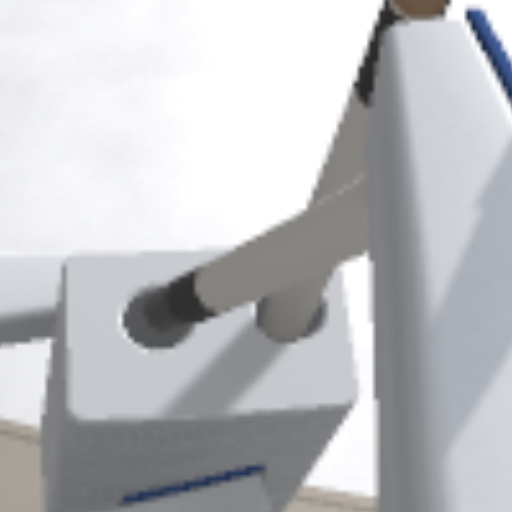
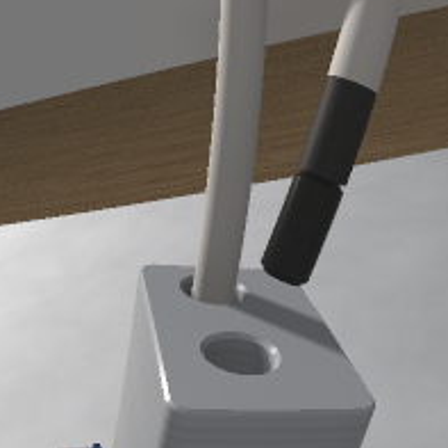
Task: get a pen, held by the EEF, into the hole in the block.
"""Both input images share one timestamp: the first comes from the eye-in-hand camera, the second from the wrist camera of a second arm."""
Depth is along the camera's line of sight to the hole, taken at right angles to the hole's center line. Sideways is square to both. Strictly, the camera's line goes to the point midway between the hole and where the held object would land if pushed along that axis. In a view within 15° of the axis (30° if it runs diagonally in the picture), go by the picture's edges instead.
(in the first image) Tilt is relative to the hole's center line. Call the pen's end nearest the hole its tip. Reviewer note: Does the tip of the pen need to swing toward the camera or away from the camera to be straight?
The tip needs to swing 14° toward the camera.
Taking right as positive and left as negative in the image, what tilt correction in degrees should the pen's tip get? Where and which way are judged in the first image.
13°
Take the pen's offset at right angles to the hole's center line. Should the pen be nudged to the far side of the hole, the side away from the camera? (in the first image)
Yes
